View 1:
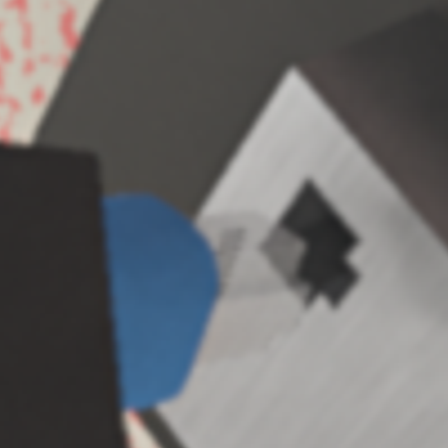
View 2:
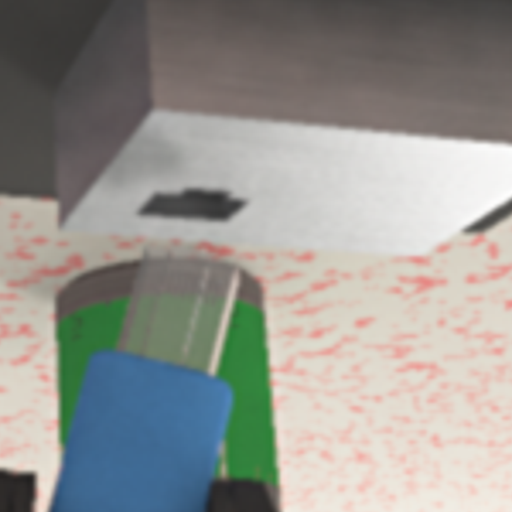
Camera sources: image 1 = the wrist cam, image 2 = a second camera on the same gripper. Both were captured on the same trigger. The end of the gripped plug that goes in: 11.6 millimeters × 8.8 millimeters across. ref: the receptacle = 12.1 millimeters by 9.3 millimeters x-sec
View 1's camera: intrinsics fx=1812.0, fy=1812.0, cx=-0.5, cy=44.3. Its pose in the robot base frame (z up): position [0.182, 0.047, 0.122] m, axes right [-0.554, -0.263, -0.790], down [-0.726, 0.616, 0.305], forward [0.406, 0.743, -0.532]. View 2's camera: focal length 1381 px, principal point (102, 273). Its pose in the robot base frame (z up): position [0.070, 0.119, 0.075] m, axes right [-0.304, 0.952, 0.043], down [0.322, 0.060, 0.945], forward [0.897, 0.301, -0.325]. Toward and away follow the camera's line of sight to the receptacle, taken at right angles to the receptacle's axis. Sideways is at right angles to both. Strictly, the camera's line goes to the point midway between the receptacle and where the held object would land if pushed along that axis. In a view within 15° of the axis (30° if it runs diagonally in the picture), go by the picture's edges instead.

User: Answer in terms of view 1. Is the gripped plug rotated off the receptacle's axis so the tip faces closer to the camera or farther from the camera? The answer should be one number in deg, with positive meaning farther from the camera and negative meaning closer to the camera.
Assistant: 14
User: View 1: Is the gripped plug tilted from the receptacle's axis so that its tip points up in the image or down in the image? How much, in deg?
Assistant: 12° down
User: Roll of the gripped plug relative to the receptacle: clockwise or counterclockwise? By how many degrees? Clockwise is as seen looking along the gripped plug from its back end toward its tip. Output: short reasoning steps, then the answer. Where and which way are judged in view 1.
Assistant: Across its tip, its midline runs from (243, 331) to (282, 226)
Matched to the receptacle, that would run from (228, 314) to (298, 242)
So it's rolled about 23° counterclockwise
Answer: 23° counterclockwise
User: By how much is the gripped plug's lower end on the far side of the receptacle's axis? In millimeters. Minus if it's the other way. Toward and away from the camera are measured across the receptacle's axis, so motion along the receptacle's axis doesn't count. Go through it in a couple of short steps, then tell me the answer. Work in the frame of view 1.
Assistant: View 1: tip at (262, 279), receptacle at (308, 244)
View 2: tip at (192, 261), receptacle at (192, 207)
Let g be the gap along the axis, d the offset away from view 1's camera, and s the offset downward in view 1
s ≈ 1.0 mm
In view 1 it looks 5.4 mm out along the axis: 0.78 g + 0.62 d = 5.4
In view 2 it looks -0.4 mm across the axis (right is positive): 0.77 d + 0.63 s = -0.4
Solving: g = 8.0 mm, d = -1.3 mm
Answer: -1.3
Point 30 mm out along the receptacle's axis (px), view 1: (72, 366)
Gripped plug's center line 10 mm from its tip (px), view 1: (191, 291)
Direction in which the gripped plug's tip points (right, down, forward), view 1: [0.75, -0.02, 0.66]
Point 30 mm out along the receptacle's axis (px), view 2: (208, 437)
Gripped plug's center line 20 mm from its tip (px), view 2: (152, 412)
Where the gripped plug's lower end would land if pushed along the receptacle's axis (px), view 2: (188, 203)
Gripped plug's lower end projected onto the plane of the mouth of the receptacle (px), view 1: (320, 249)
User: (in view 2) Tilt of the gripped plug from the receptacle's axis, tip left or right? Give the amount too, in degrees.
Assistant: 18° right
